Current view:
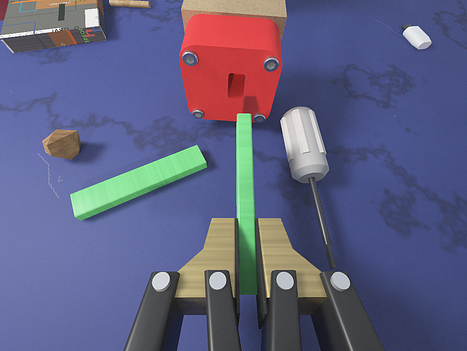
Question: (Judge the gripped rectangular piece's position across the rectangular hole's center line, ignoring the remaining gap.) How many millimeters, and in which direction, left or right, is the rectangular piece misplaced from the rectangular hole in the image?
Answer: 4.4 mm, right
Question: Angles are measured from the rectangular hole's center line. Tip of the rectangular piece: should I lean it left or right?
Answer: Right.
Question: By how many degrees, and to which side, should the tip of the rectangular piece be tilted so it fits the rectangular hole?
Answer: 3° to the right
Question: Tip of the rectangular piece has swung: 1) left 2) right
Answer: 1
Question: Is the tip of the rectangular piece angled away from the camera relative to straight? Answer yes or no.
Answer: no
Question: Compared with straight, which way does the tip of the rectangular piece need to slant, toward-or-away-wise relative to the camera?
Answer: Away from the camera
